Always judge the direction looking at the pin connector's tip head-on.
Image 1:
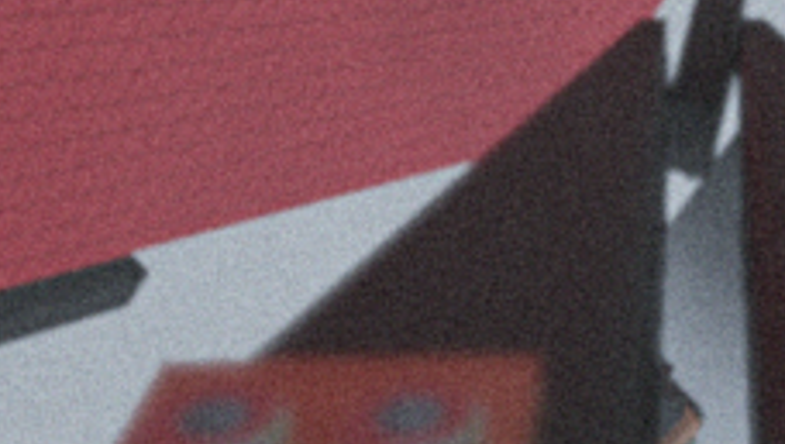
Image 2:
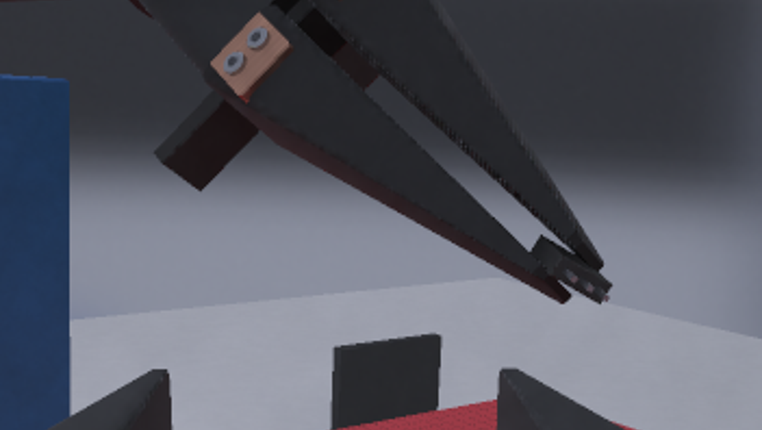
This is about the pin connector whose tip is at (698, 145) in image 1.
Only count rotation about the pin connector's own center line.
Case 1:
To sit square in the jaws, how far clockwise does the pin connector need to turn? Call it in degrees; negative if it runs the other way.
14
